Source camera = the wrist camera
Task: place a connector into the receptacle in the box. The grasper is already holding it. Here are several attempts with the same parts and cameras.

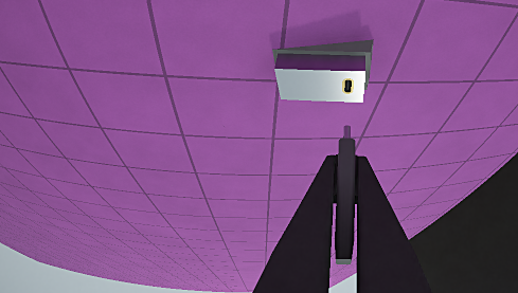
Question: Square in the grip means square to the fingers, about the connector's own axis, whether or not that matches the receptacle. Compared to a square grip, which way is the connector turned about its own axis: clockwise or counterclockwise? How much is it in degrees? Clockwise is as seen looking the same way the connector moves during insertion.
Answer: 0 deg

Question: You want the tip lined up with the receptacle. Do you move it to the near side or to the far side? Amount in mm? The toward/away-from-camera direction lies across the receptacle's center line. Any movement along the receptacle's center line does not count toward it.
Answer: 0 mm

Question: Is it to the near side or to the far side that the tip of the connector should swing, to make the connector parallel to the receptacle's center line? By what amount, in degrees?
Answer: 0 deg

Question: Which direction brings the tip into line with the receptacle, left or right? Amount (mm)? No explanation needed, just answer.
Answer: 0 mm

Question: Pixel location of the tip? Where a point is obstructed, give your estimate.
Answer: (347, 130)

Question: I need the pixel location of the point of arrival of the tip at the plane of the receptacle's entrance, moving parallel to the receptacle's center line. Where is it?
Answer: (348, 86)

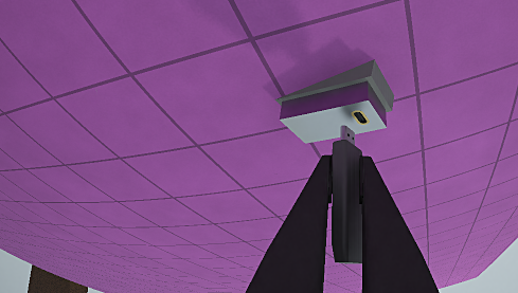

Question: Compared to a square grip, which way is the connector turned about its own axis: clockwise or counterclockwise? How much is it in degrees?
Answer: counterclockwise, 29 deg

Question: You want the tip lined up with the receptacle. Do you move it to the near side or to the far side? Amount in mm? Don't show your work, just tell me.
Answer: near side, 3 mm

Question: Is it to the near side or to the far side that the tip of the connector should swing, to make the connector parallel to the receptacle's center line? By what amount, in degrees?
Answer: far side, 4 deg

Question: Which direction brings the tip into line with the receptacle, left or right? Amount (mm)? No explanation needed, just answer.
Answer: right, 5 mm

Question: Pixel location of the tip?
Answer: (347, 129)

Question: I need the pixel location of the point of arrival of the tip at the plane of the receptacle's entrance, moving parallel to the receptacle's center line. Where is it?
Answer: (347, 121)

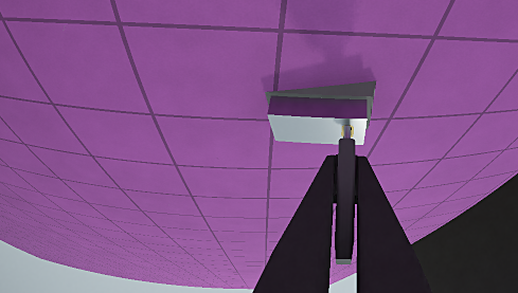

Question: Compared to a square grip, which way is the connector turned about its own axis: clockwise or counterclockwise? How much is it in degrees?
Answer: 0 deg

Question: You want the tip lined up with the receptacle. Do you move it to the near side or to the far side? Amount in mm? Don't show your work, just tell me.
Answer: far side, 2 mm

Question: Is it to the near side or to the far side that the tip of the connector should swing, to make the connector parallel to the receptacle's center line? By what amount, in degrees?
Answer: near side, 2 deg

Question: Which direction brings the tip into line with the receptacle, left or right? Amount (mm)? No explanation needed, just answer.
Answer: 0 mm

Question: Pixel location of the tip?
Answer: (347, 130)

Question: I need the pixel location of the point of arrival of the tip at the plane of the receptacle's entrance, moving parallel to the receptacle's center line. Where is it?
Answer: (347, 129)

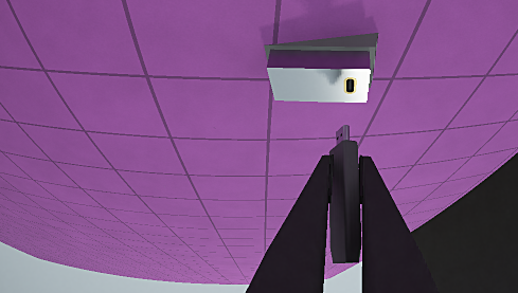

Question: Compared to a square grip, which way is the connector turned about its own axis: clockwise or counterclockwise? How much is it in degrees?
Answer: clockwise, 24 deg

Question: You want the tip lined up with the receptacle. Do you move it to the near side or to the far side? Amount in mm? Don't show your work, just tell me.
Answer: near side, 11 mm

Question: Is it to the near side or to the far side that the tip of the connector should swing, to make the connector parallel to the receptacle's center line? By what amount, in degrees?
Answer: far side, 6 deg

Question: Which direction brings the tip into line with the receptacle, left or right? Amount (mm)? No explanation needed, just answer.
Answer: right, 3 mm

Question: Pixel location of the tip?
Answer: (342, 128)

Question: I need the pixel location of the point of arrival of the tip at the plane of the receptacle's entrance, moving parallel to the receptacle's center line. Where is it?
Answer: (342, 102)

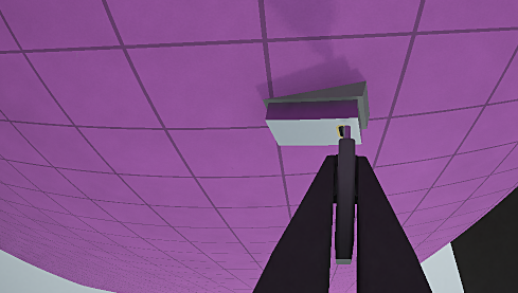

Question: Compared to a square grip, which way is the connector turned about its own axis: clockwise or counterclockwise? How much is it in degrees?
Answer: 0 deg

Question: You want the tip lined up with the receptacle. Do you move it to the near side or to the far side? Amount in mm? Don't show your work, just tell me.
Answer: far side, 7 mm

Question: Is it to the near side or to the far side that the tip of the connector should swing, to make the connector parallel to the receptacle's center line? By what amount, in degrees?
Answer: 0 deg

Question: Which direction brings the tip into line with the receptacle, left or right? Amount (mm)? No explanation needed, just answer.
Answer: left, 2 mm

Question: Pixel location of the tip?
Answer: (347, 130)

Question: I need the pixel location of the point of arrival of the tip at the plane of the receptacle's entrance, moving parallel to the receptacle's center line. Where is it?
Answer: (347, 122)
